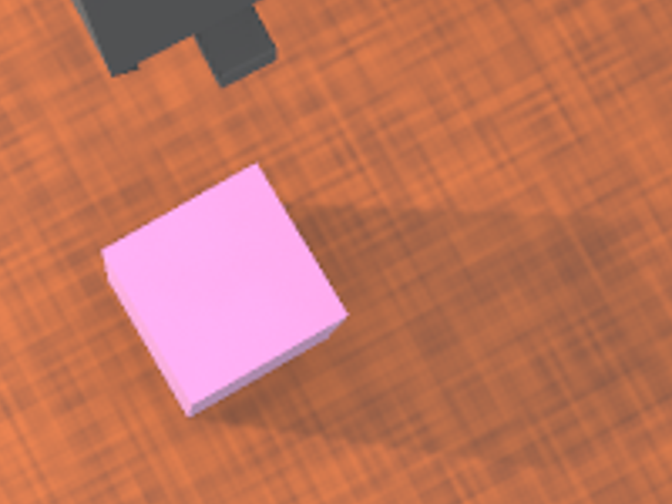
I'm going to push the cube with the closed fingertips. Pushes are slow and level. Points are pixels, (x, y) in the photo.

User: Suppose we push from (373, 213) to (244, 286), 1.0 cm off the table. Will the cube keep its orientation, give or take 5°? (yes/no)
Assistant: yes

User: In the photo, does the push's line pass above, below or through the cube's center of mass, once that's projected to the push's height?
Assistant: Through it

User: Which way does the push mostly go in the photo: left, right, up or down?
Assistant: left
